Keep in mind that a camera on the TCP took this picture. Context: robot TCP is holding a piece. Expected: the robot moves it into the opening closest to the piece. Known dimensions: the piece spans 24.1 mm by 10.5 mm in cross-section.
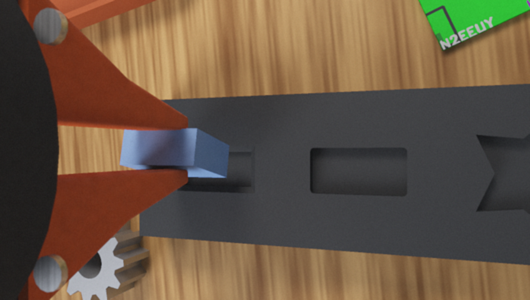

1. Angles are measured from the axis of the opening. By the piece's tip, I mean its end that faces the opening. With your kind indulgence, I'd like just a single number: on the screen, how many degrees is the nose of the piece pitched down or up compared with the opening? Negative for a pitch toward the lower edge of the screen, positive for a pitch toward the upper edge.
-12°

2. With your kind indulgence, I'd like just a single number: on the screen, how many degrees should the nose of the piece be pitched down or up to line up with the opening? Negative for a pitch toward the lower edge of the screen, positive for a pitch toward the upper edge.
+12°

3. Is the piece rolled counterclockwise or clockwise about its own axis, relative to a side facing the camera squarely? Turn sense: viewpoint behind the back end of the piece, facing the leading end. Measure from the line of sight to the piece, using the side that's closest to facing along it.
Counterclockwise

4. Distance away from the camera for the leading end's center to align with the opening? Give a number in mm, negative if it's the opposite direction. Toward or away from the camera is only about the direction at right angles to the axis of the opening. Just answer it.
-3.3

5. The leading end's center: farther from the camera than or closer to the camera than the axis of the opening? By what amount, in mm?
3.3 mm farther

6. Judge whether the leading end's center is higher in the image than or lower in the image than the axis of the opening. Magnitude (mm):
3.1 mm higher

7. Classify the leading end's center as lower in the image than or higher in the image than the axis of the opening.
Higher

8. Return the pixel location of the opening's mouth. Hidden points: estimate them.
(214, 169)

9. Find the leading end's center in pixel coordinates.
(194, 161)

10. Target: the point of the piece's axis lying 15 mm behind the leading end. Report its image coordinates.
(170, 152)

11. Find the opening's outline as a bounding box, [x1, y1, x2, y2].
[182, 151, 249, 187]

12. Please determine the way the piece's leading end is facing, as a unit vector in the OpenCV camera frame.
[0.33, 0.20, 0.92]

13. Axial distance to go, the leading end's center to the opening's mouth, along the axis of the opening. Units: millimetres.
8.0 mm

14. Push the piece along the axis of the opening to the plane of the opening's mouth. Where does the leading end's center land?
(205, 160)

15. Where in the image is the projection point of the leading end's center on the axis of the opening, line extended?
(204, 170)

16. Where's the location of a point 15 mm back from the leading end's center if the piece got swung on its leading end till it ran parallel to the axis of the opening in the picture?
(170, 162)
